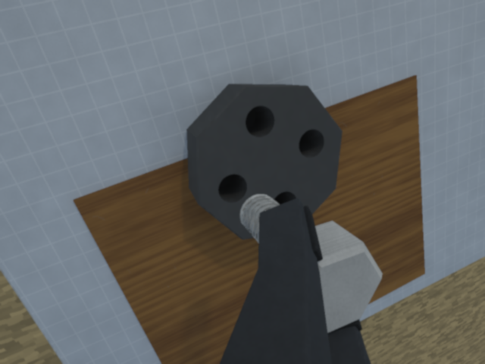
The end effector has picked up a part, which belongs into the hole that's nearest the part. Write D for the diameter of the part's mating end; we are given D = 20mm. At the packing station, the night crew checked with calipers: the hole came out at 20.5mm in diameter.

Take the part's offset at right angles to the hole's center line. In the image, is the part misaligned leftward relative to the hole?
Yes
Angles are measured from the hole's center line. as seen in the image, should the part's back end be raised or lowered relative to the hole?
it should be raised.
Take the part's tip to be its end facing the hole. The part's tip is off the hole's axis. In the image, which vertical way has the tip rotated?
Up
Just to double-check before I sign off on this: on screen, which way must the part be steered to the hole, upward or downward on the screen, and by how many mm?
Downward, 8.4 mm
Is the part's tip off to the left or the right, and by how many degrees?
The left, 2°
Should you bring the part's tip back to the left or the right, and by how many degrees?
The right, 2°
